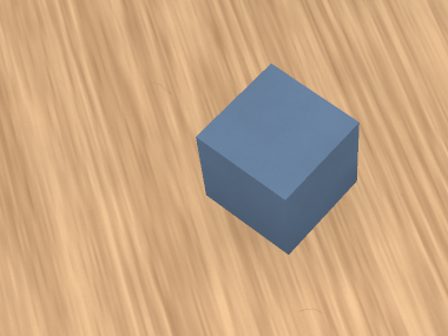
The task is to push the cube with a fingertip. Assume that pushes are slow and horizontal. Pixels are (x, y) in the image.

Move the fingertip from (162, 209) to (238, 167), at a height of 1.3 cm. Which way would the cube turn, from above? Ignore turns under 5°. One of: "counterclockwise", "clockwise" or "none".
clockwise

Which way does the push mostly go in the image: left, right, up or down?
right
